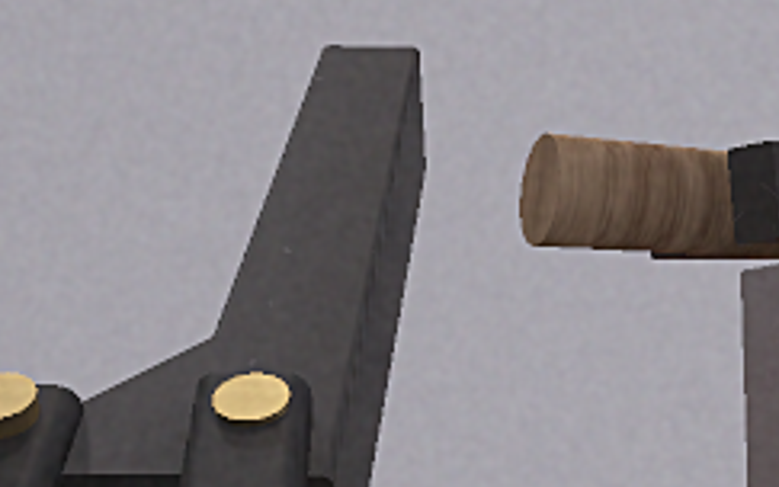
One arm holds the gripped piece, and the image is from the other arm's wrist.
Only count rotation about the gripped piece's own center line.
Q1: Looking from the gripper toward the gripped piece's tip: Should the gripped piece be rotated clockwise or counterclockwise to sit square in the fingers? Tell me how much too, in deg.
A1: Clockwise, 17°
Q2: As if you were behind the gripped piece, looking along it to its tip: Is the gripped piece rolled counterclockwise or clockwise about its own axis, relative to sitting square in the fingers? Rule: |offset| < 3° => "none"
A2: Counterclockwise
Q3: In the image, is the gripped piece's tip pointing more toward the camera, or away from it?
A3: Toward
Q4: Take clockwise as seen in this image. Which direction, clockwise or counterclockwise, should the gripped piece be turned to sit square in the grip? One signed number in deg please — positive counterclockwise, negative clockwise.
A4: +17
